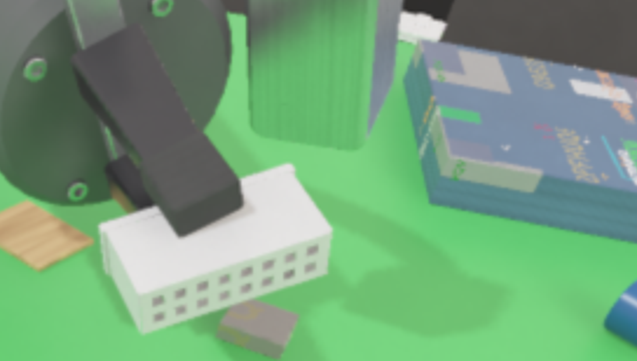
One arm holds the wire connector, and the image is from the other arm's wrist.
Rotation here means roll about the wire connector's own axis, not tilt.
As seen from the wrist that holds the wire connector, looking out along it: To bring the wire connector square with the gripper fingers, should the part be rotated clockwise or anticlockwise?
Clockwise
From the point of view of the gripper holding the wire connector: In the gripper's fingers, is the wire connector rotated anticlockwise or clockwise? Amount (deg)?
9 deg anticlockwise
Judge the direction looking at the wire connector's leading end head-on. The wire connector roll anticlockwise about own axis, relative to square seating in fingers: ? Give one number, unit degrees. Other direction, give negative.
-9
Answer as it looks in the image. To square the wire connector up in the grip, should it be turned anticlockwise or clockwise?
Anticlockwise
